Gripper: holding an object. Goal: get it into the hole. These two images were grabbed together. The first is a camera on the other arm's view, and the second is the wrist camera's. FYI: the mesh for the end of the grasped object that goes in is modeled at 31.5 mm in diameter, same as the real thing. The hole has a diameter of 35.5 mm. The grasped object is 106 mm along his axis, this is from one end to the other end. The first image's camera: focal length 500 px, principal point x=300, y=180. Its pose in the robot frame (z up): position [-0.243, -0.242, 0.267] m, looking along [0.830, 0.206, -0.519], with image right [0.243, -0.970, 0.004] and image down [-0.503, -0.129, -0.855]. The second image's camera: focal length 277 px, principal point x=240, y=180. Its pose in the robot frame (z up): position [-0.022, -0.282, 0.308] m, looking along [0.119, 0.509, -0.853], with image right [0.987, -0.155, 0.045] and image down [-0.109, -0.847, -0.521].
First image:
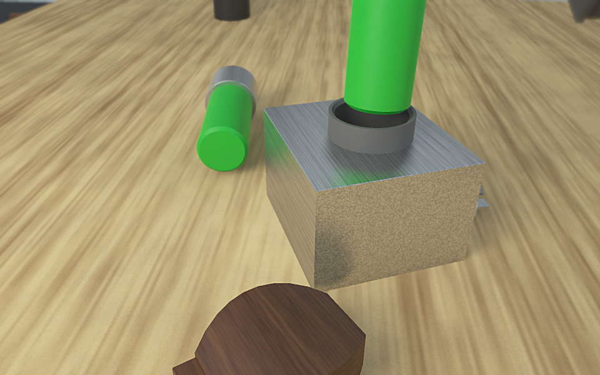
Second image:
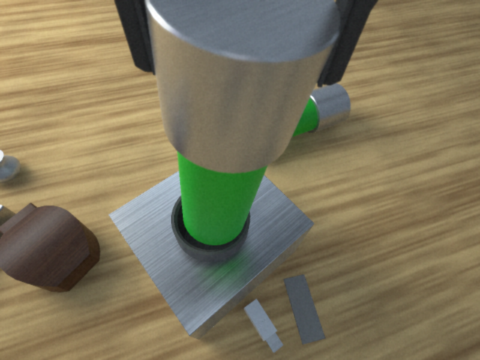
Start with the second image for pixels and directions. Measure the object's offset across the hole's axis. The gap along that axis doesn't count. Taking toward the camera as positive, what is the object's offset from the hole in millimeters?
1.7 mm
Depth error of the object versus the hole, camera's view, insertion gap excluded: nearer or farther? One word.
nearer
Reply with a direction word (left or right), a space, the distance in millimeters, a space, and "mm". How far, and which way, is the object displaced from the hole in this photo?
right 1.7 mm
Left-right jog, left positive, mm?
1.7 mm
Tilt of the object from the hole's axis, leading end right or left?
Left
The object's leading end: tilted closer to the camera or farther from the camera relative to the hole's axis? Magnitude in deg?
1° farther
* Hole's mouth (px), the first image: x=372, y=110
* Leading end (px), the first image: x=376, y=104
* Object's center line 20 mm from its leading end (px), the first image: x=381, y=62
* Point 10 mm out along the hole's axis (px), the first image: x=373, y=90
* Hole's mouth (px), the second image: x=210, y=215
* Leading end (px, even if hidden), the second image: x=214, y=216
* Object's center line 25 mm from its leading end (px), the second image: x=217, y=193
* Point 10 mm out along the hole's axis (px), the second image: x=210, y=207
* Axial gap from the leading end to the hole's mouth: 2.4 mm
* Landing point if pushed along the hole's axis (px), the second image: x=214, y=218
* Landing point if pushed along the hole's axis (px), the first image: x=376, y=109
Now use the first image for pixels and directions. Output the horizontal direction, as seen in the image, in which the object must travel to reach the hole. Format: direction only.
left
